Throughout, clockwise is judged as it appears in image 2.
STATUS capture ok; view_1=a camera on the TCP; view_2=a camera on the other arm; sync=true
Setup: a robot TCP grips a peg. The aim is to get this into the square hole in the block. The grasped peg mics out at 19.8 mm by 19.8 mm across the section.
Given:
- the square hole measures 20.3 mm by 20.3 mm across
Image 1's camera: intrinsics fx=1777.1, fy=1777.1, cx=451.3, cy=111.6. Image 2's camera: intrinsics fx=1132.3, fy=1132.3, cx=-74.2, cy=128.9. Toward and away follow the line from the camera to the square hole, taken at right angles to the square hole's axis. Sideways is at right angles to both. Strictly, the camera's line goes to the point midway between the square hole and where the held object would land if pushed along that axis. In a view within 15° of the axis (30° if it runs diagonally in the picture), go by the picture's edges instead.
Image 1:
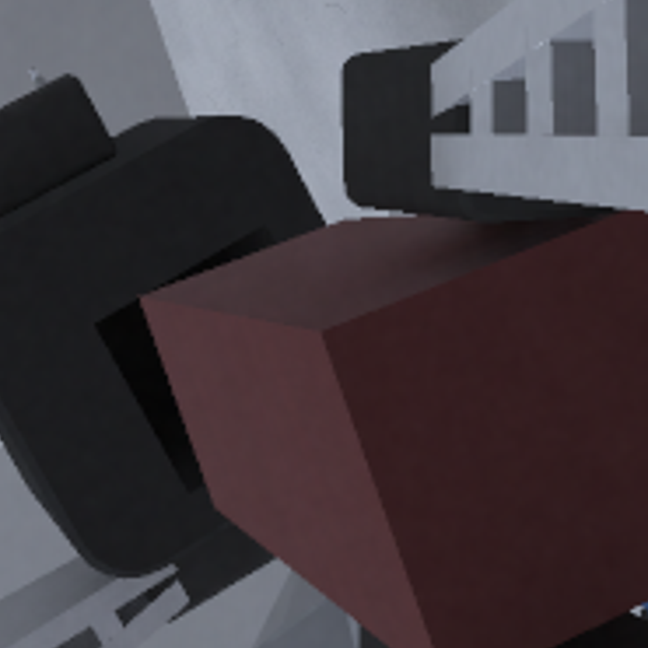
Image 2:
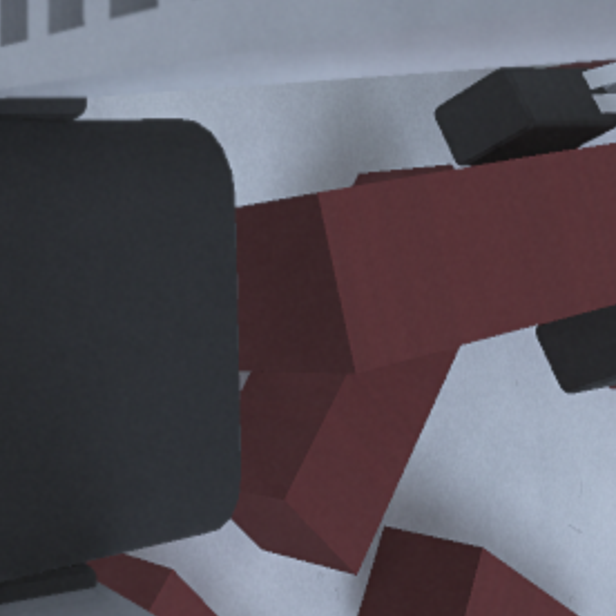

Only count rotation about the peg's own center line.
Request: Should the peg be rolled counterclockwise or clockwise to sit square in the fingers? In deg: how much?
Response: Counterclockwise, 17°

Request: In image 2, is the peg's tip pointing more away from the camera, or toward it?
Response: Toward

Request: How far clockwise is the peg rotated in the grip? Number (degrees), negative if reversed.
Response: 17
